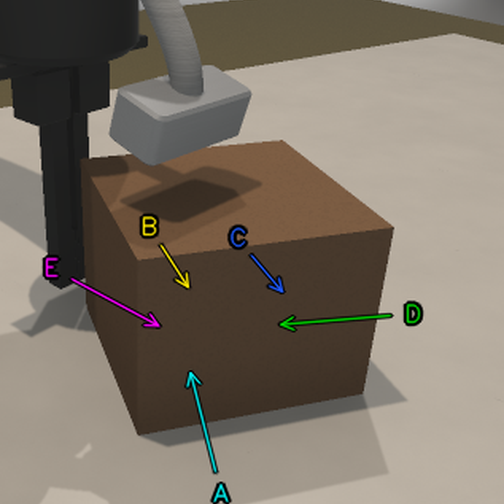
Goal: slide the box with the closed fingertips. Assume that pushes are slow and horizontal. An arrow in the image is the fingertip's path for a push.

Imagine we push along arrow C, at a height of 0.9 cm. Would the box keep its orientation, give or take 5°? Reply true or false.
false
